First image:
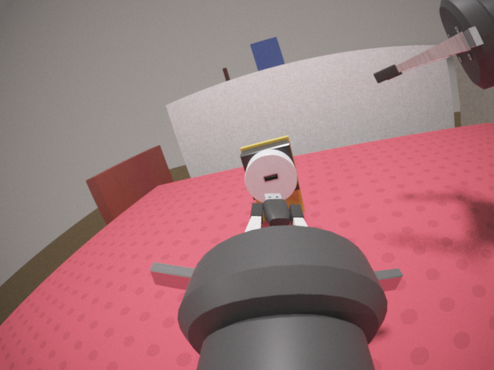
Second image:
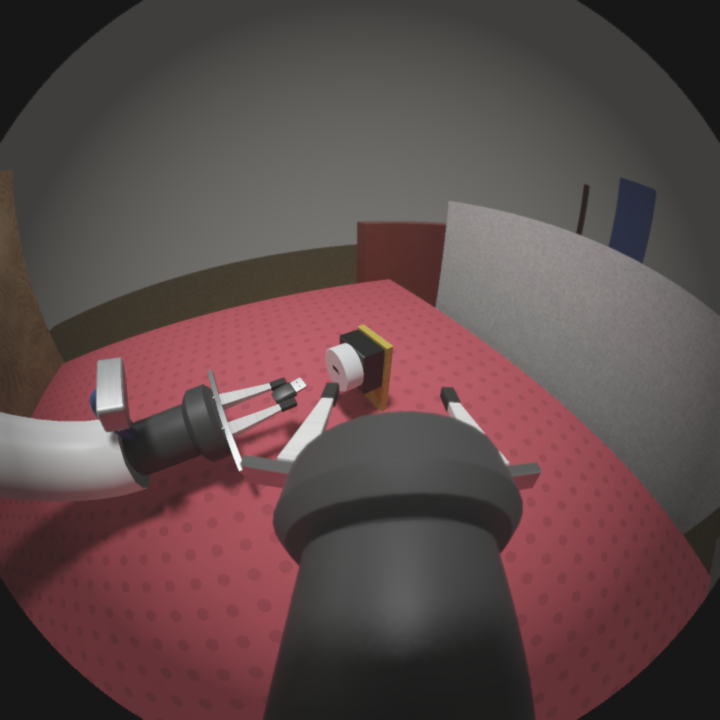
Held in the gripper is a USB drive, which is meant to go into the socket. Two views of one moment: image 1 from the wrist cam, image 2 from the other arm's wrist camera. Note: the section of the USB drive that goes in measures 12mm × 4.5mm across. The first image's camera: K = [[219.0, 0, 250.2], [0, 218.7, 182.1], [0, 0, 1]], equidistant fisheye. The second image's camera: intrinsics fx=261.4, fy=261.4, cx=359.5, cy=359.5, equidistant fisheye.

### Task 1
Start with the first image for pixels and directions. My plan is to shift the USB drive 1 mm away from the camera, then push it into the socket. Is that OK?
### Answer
No. That move goes the wrong way. Swing the USB drive's tail end 7° left and 6° toward the camera, pivoting on its tip. Roll it 17° counterclockwise, as seen from its tail end. Shift the USB drive 1 mm toward the camera. Then slide it straight in.
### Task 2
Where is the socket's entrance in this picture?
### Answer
x=271, y=177
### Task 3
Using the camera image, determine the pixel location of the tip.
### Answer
x=272, y=195
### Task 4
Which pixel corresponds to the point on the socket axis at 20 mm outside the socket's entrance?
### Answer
x=271, y=186
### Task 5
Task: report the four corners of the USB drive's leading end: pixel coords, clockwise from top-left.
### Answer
x=264, y=193, x=280, y=193, x=279, y=198, x=264, y=198
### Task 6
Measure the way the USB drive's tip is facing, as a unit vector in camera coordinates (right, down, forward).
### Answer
[-0.05, -0.44, 0.90]
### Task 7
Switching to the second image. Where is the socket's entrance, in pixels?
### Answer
x=335, y=369
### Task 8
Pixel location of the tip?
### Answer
x=303, y=382
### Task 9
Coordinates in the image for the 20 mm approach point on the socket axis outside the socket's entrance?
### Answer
x=318, y=375
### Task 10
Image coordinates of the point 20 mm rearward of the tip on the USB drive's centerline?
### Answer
x=286, y=392
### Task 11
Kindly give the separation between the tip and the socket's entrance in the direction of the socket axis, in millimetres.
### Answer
38 mm
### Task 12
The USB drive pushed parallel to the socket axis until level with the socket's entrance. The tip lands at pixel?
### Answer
x=335, y=370
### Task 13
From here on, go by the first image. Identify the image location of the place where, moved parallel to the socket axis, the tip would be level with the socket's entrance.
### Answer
x=271, y=178
